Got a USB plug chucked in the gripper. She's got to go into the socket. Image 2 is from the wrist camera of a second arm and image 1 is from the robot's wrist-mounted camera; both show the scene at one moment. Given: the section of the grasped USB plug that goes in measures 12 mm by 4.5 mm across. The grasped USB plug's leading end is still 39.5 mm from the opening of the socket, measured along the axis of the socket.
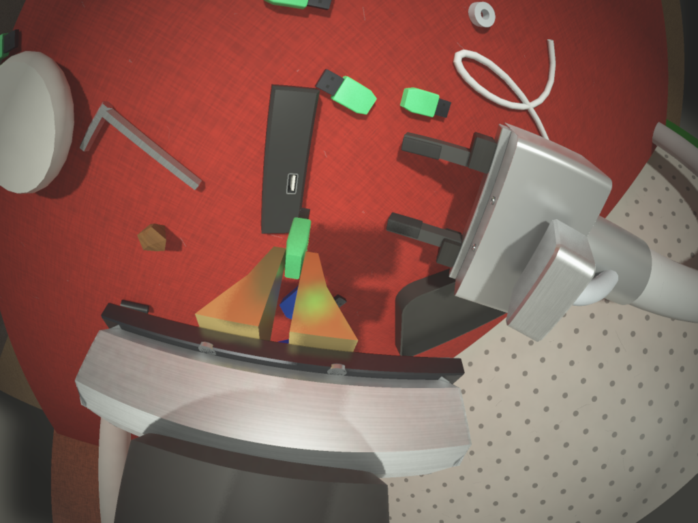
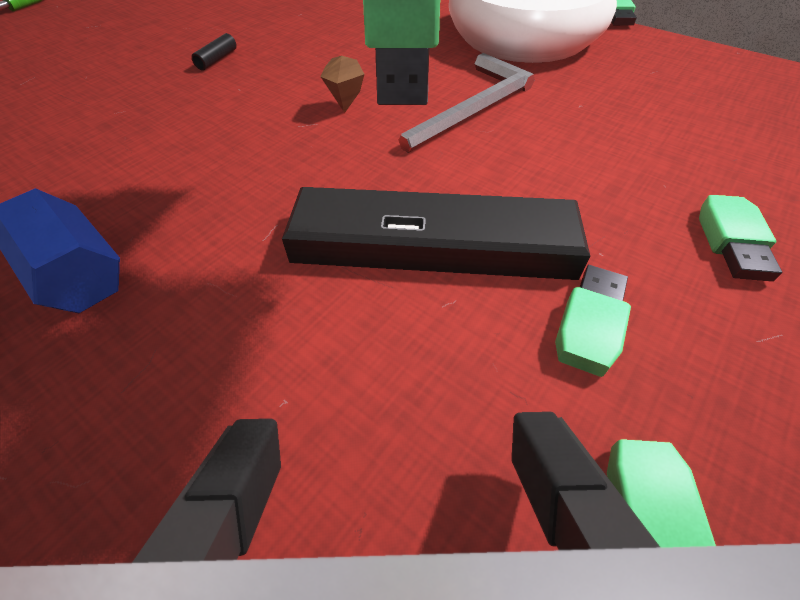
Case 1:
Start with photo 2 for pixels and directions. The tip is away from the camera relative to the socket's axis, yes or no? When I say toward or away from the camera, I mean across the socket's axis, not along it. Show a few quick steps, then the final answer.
Photo 2: tip at (402,103), socket at (403,222)
Photo 1: tip at (304,218), socket at (292,183)
Let g be the gap along the axis, d the offset away from photo 2's camera, and s the offset to the right in photo 2
s ≈ 0.1 mm
In photo 2 it looks 28.5 mm out along the axis: 0.74 g + 0.67 d = 28.5
In photo 1 it looks 1.0 mm across the axis (right is positive): -0.97 d + 0.25 s = 1.0
Solving: g = 39.4 mm, d = -1.0 mm
Final answer: no
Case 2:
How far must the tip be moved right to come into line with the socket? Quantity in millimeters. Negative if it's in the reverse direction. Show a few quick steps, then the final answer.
Tip at (402,103), socket at (403,222)
Gap along the axis ≈ 39.5 mm
Pushed straight in, it lands at (403,224)
Its miss has a component of 0.4 px right
Scale that way ≈ 3.18 px/mm
Offset = 0.4 / 3.18 = 0.1 mm
Final answer: -0.1
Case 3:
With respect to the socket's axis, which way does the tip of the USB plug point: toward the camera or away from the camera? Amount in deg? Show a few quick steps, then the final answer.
If it were straight, the USB plug would be seen about 62° from end-on
It's seen about 79° from end-on
Its rear end leans 79 - 62 = 17° away from the camera, so its tip points toward the camera
Final answer: 17 deg toward
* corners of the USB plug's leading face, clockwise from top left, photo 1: (301,207), (310,208), (307,229), (298,228)
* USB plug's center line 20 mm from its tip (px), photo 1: (298,243)
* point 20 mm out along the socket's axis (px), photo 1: (296,199)
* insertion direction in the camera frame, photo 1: [-0.29, -0.65, 0.70]
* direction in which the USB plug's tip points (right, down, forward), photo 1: [0.00, -0.66, 0.76]
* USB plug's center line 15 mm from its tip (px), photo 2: (402,30)
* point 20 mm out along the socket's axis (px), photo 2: (402,168)
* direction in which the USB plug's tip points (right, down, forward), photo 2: [0.01, 0.82, 0.58]
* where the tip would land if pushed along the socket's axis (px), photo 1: (293,183)
